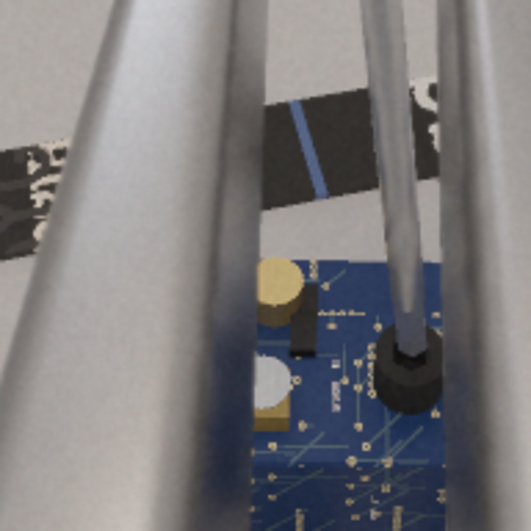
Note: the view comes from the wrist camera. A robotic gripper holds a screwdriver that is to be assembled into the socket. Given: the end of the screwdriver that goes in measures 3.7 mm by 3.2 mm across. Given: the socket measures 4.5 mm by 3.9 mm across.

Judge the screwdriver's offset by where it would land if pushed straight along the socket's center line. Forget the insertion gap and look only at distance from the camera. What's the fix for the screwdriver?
Move it away from the camera.
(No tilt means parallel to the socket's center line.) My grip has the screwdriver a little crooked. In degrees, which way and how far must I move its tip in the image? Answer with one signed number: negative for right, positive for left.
5°
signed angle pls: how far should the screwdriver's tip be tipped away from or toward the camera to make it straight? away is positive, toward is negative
-8°
